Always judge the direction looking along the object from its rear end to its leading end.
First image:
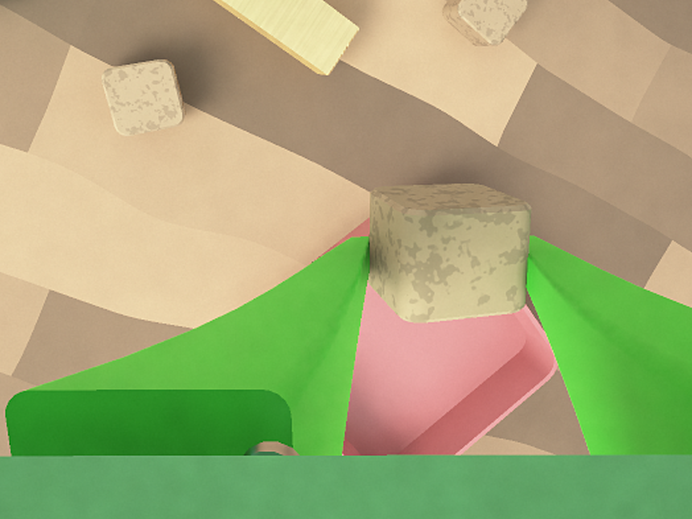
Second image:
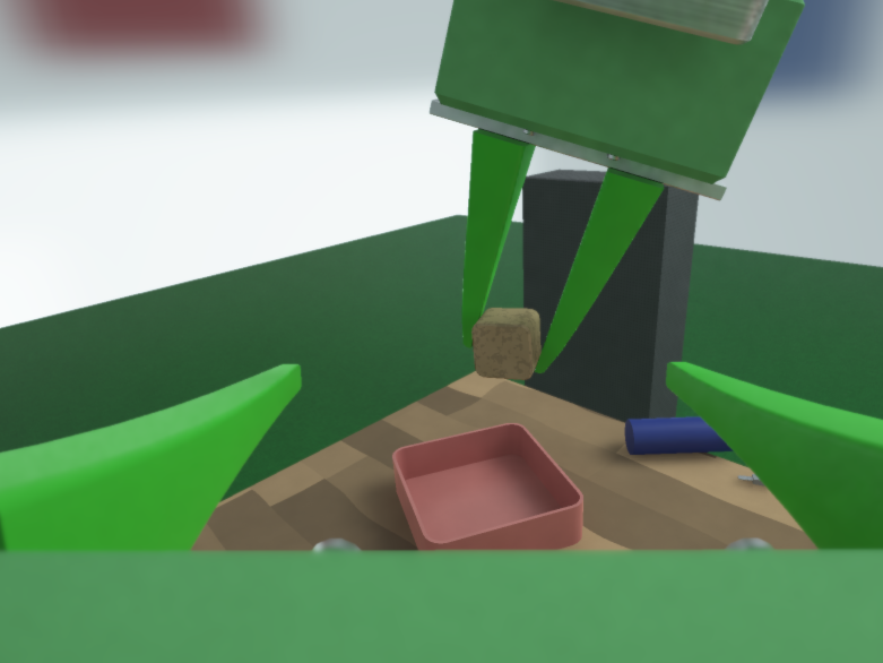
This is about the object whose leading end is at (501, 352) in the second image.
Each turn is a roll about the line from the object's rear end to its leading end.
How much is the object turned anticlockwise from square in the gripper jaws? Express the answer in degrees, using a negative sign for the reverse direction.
-20

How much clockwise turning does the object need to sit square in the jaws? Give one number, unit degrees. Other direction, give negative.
-20
